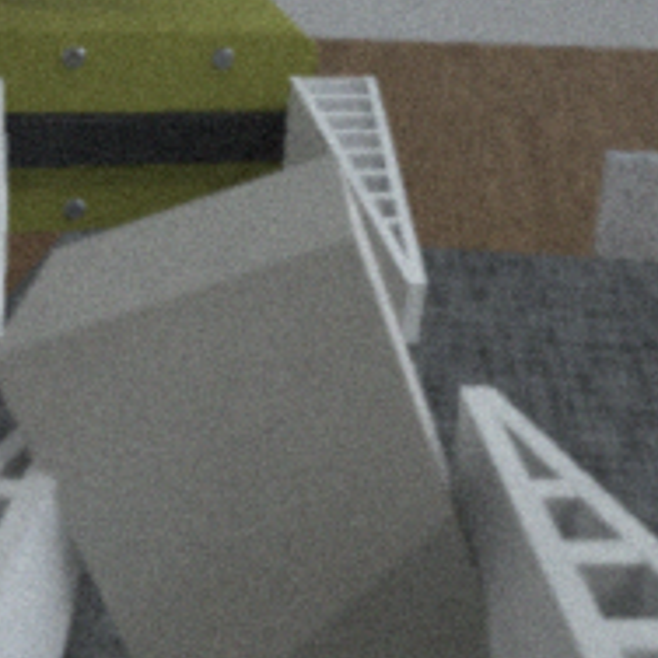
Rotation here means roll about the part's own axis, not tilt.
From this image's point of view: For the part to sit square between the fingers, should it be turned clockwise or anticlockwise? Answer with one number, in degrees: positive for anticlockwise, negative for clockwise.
-20

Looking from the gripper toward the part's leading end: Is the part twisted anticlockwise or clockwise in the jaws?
Anticlockwise
